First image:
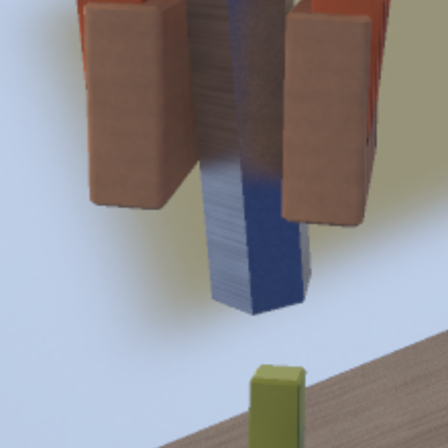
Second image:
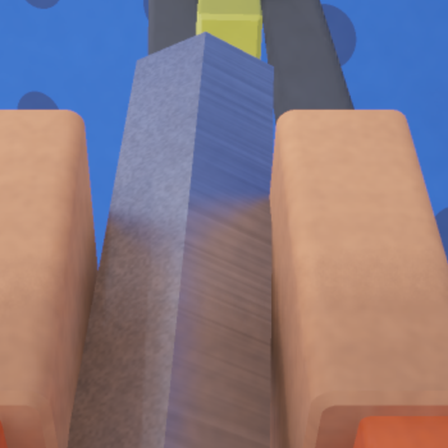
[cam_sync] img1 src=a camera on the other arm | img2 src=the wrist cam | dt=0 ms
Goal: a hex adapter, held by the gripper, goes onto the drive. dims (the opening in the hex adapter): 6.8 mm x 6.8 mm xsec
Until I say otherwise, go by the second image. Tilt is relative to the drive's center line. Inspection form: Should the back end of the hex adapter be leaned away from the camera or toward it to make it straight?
The back end should be leaned 17° toward the camera.

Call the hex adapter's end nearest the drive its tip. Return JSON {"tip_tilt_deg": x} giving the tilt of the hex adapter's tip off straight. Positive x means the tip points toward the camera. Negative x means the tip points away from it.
{"tip_tilt_deg": 17}

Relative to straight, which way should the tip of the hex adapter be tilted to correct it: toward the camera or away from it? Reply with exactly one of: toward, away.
away

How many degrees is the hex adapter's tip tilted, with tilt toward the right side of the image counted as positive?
2°

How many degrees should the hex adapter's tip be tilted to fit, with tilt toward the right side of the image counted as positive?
-2°

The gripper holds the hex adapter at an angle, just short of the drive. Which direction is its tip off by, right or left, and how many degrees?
Right, 2 degrees

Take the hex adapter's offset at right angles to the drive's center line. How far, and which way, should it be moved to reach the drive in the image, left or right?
2 mm right

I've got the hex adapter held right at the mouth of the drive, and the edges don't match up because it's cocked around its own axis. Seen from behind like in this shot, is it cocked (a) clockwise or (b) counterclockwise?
a

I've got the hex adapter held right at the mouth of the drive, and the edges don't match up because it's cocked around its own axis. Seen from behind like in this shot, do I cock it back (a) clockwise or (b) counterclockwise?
b

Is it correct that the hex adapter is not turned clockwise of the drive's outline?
No
